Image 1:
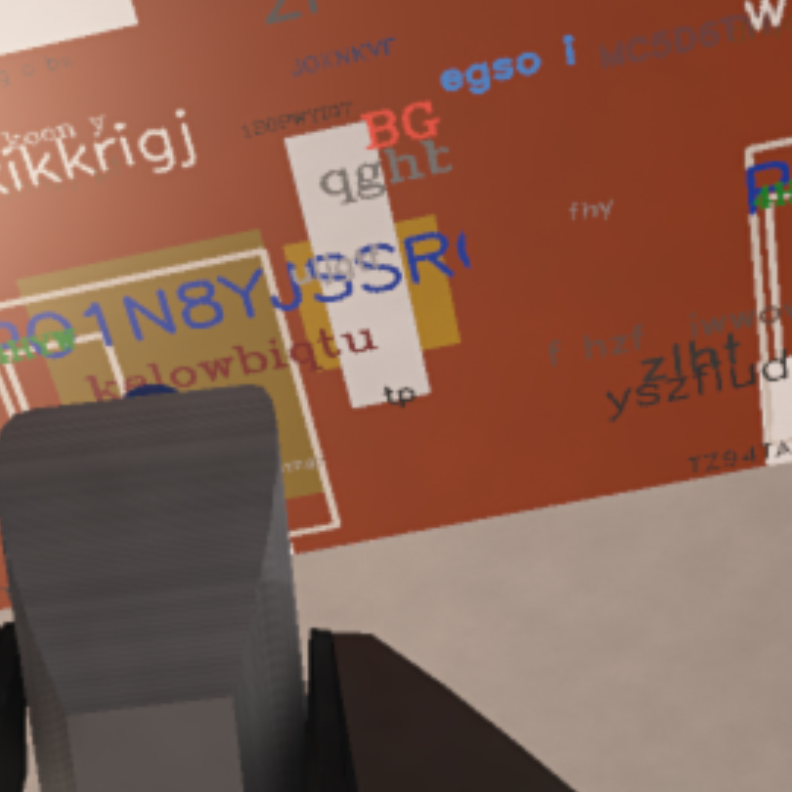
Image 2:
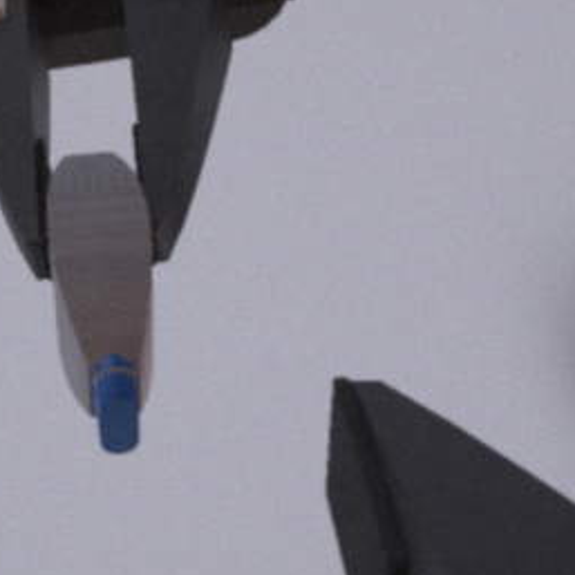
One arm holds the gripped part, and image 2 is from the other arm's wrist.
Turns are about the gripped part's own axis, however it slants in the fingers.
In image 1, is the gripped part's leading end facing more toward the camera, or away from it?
Away

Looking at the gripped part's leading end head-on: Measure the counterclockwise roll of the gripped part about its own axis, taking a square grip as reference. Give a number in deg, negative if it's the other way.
-7

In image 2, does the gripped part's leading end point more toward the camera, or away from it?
Toward
